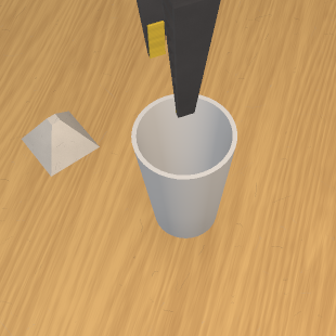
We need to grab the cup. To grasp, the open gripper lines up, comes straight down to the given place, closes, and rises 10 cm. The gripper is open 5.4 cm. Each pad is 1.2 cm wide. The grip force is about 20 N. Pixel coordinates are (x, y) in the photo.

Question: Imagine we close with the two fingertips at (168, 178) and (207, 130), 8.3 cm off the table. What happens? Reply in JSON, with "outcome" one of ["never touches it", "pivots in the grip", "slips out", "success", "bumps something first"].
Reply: {"outcome": "bumps something first"}
